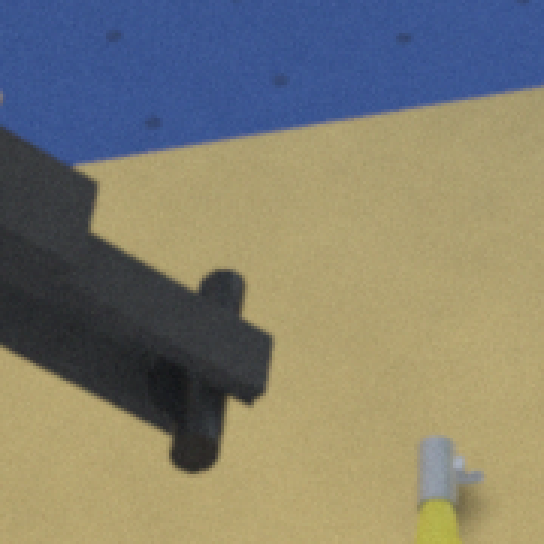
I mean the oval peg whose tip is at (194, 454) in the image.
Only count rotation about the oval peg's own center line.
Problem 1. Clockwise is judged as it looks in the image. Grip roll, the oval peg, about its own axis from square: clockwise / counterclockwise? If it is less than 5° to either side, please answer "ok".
Counterclockwise
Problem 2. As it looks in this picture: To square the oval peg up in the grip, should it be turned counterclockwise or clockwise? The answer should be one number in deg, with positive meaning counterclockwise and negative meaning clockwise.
-24
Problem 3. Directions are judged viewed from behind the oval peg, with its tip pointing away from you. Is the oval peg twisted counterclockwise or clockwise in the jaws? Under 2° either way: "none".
Clockwise
